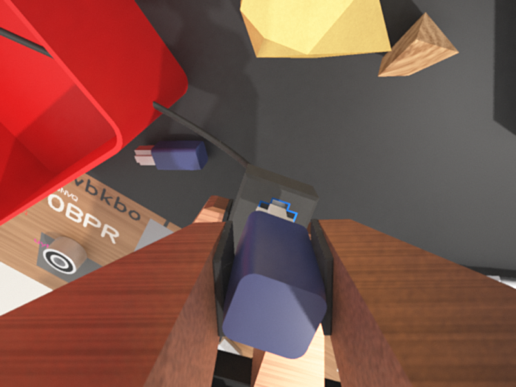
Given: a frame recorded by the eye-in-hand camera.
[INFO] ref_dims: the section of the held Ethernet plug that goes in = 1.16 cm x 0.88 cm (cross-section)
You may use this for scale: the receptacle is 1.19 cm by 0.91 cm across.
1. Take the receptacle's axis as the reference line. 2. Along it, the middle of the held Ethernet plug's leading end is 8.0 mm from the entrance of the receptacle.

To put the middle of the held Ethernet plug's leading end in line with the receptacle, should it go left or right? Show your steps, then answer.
Tip at (271, 222), receptacle at (274, 217)
Gap along the axis ≈ 8.0 mm
Pushed straight in, it lands at (271, 213)
Its miss has a component of 3.5 px left
Scale that way ≈ 3.04 px/mm
Offset = 3.5 / 3.04 = 1.2 mm
So: Right
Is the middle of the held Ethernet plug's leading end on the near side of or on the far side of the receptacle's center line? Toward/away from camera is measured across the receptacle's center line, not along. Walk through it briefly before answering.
Tip at (271, 222), receptacle at (274, 217)
Gap along the axis ≈ 8.0 mm
Pushed straight in, it lands at (271, 213)
Its miss has a component of 3.6 px to the near side
Scale that way ≈ 2.88 px/mm
Offset = 3.6 / 2.88 = 1.2 mm
So: Near side
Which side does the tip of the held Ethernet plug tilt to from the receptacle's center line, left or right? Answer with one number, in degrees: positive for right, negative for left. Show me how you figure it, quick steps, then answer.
Tip at (271, 222)
30 mm back along its center line: (272, 268)
If it were straight, that would be at (272, 268)
The difference has a component of 0.0 px right
At about 4.54 px/mm, that's 0.0 / 4.54 = 0.0 mm
Its tail end leans asin(0.0 / 30) = 0° that way
So: 0
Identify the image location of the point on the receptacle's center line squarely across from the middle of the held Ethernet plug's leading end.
(275, 225)
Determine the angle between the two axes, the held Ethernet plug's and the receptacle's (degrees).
0
